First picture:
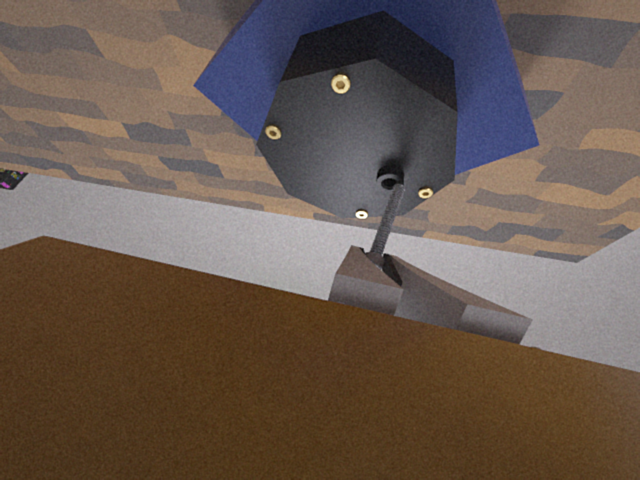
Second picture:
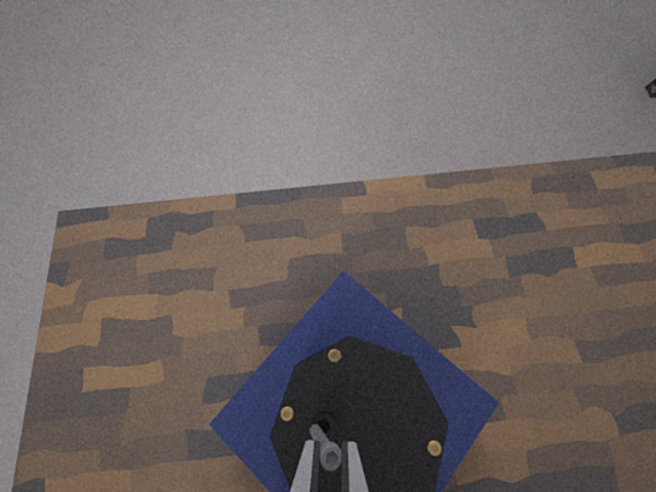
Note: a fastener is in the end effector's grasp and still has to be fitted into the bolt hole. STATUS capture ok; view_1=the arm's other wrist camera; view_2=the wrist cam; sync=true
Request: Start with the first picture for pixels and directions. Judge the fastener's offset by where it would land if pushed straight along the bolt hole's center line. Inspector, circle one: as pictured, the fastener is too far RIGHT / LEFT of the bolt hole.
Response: Right
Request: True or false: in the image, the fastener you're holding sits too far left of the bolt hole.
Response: False
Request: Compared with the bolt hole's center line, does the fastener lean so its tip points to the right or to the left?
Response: Right
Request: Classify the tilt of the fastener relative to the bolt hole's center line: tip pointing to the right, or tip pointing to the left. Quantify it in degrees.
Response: Right, 12°
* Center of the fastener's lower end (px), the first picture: (399, 187)
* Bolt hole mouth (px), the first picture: (389, 184)
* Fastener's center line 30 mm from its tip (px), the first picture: (378, 246)
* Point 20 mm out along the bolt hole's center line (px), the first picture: (386, 222)
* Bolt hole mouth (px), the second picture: (323, 427)
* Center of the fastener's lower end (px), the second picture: (314, 430)
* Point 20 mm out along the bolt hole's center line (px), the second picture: (322, 442)
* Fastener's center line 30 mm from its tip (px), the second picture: (326, 450)
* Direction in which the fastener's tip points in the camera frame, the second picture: [-0.20, 0.33, 0.92]
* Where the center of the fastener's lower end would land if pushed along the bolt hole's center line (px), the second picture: (315, 429)
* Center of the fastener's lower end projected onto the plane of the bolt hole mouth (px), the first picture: (399, 184)
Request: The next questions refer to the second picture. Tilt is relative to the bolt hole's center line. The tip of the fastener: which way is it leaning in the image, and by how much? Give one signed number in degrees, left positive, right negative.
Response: 12°
